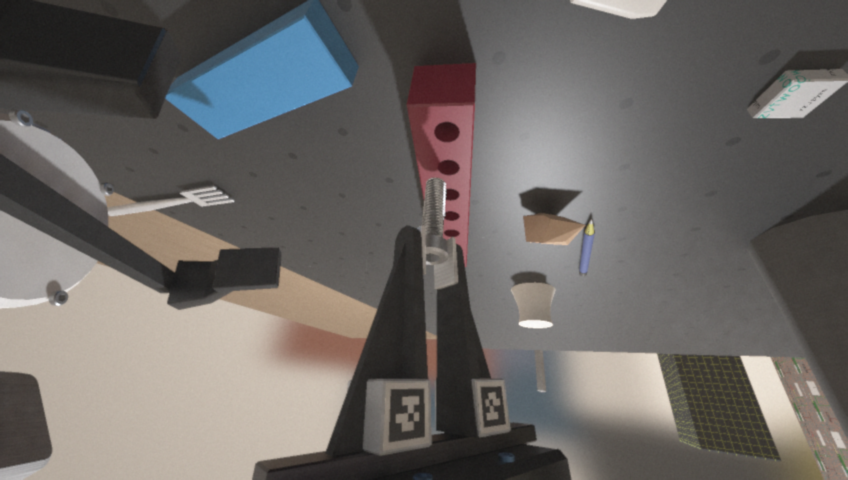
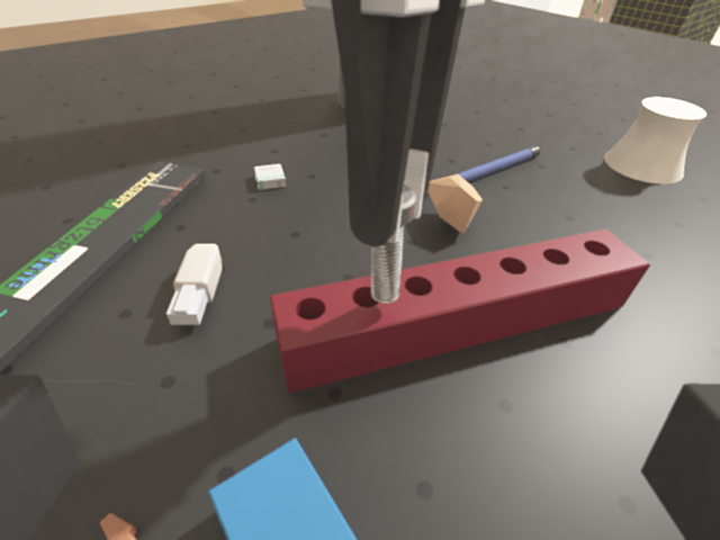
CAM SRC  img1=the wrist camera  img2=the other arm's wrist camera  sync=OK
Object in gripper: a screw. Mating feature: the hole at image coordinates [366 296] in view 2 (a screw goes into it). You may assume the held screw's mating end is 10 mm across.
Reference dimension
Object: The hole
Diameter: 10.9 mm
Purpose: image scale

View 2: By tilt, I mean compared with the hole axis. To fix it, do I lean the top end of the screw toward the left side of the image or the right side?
Right side

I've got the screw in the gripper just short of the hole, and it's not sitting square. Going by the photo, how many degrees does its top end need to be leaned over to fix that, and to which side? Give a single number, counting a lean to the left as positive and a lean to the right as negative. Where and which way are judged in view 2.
-2°

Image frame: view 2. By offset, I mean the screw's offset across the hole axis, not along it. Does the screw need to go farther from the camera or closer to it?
Farther from the camera, by 4 mm.

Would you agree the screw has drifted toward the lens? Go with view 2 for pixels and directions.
Yes

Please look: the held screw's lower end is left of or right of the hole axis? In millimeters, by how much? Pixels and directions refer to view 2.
Right, 7 mm

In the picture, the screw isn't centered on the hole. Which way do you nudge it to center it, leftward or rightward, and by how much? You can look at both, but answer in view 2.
Leftward, 7 mm

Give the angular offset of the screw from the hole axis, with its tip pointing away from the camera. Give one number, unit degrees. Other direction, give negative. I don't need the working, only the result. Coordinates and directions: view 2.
-1

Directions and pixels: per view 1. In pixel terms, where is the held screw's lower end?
(435, 183)

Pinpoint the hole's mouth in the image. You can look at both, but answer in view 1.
(448, 167)

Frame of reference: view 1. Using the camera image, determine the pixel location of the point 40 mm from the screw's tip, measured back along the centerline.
(430, 255)

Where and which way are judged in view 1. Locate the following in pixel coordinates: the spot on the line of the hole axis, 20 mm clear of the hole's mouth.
(445, 201)

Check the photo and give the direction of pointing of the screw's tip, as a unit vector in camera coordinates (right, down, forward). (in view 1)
[0.08, -0.86, 0.50]

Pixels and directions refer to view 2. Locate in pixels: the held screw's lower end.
(385, 294)

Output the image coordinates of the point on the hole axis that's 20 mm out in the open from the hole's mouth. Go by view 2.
(368, 255)

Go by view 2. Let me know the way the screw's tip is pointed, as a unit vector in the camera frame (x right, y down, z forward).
[0.01, 0.75, 0.66]

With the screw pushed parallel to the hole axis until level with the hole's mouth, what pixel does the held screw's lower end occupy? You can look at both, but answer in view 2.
(383, 305)

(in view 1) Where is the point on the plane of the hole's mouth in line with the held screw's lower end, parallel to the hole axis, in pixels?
(436, 174)

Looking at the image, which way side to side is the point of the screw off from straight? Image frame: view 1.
Left

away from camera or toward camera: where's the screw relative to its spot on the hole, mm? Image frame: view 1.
away from camera, 5 mm
